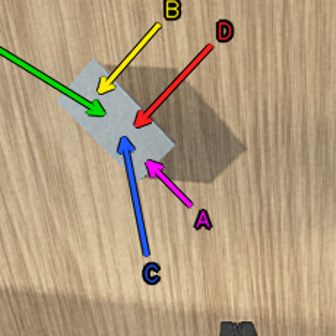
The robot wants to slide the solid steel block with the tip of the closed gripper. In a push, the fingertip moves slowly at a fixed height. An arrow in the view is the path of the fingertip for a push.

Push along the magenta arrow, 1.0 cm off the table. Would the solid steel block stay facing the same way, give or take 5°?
Yes.
